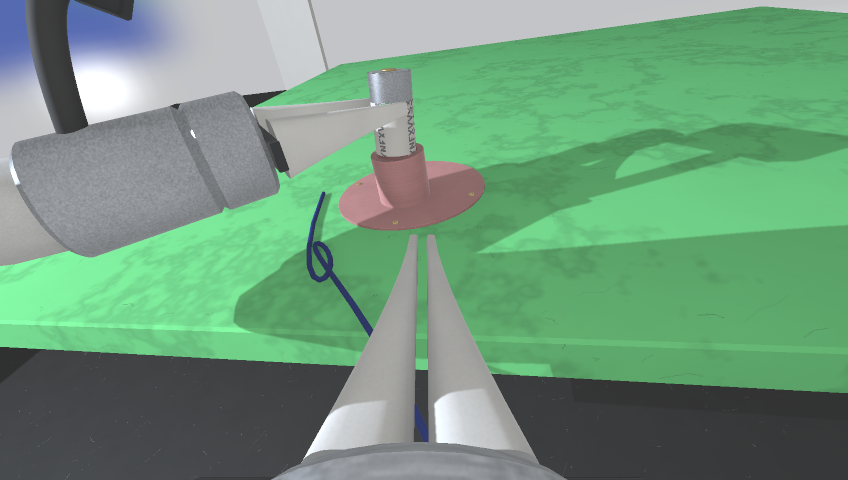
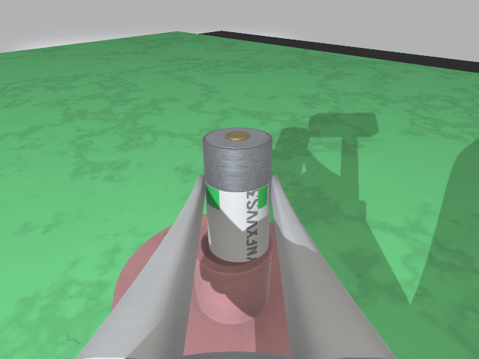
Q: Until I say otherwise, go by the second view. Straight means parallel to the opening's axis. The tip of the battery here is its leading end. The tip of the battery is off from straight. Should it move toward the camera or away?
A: away
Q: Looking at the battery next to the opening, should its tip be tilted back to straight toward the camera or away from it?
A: Its tip should be tilted back away from the camera.
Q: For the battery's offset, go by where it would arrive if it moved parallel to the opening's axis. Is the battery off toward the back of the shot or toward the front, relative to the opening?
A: Toward the front
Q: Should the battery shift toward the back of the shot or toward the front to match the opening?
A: Toward the back
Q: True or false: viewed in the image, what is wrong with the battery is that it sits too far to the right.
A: True
